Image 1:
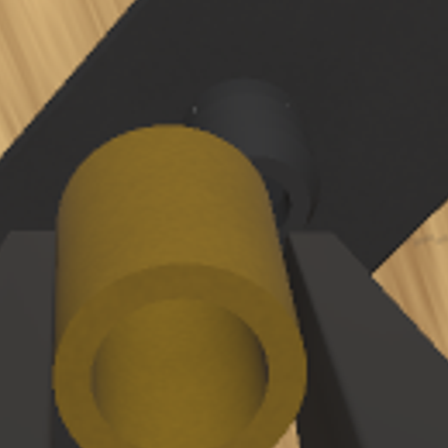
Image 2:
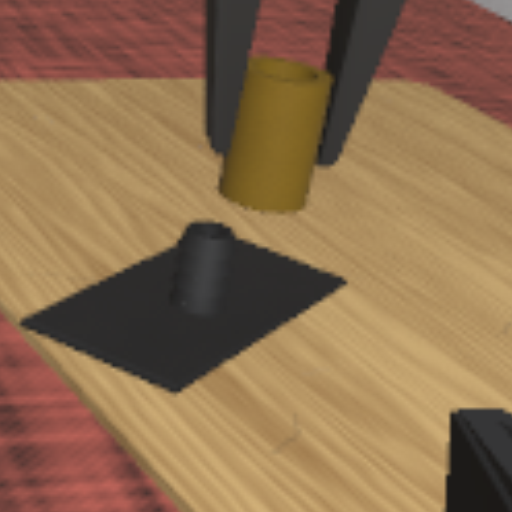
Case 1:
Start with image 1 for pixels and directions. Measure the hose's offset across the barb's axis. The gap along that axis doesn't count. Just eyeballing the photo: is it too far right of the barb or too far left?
It's too far left.
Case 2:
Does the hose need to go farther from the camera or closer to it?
Farther from the camera, by 3.8 mm.
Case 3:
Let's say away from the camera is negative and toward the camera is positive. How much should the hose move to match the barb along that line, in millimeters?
-3.8 mm
